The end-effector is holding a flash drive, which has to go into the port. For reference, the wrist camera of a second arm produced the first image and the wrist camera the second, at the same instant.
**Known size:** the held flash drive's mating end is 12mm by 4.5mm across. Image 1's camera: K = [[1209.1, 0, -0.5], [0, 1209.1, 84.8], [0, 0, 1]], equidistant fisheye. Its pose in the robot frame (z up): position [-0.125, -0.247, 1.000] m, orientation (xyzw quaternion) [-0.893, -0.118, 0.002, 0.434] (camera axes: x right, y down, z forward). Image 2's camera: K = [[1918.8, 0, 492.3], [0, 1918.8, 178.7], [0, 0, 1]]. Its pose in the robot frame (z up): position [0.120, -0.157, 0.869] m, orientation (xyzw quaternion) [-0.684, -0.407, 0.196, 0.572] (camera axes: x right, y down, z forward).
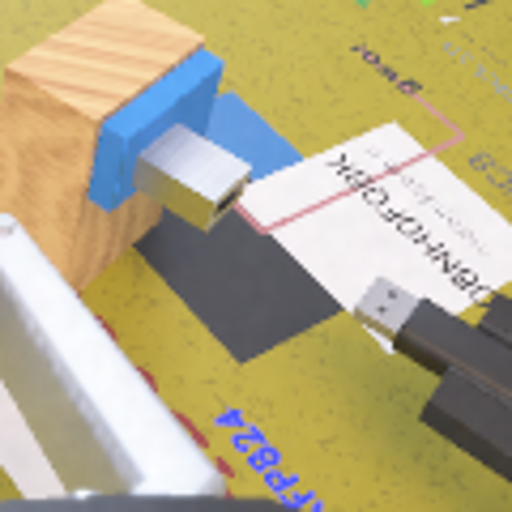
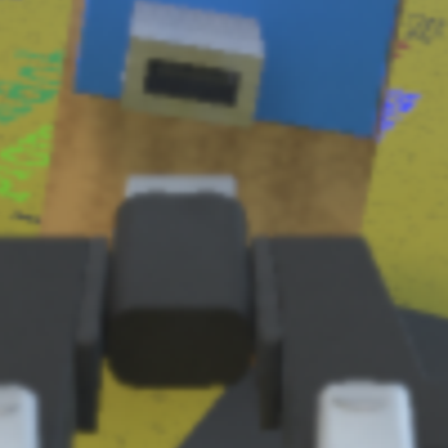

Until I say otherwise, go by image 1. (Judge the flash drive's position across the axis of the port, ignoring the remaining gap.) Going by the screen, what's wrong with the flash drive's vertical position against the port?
It's low
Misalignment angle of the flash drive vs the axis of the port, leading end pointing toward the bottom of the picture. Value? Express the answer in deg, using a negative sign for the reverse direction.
-0.1
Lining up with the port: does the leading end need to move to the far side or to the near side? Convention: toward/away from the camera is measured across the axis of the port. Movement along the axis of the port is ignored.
near side
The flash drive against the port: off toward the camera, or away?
away
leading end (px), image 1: (364, 295)
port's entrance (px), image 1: (229, 199)
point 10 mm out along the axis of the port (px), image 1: (263, 219)
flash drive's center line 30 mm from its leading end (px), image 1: (472, 361)
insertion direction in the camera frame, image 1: [-0.76, -0.47, 0.46]
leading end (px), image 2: (181, 195)
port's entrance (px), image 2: (191, 82)
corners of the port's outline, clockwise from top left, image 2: (147, 56), (242, 71), (235, 107), (141, 93)
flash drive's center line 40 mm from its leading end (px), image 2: (179, 325)
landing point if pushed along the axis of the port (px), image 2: (182, 102)
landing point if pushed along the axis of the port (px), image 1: (224, 209)
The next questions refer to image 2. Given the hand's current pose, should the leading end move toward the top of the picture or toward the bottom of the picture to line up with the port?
up
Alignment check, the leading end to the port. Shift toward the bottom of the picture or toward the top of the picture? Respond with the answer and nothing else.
up
